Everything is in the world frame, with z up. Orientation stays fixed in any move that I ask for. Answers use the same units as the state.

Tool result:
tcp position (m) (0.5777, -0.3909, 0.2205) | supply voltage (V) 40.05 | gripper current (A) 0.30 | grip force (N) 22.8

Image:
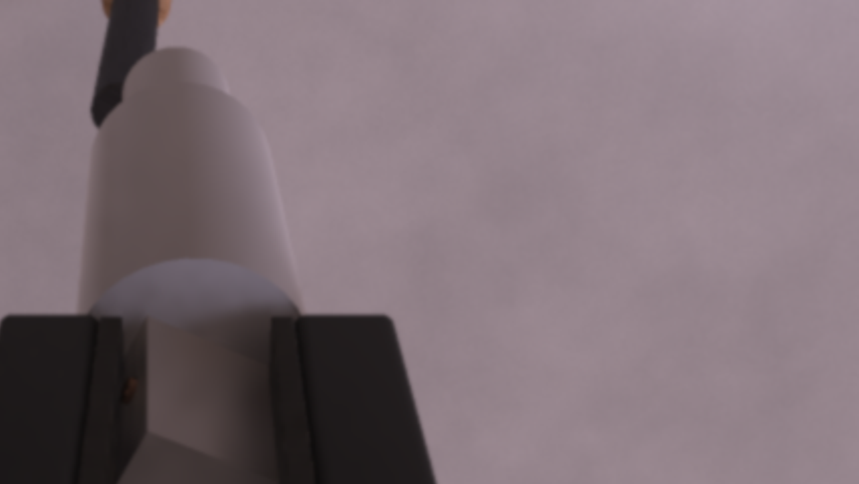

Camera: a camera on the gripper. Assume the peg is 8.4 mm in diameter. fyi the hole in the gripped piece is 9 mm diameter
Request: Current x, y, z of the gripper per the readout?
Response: (0.5777, -0.3909, 0.2205)
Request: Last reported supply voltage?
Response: 40.05 V
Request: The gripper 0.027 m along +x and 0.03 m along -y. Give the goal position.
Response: (0.6047, -0.4209, 0.2205)
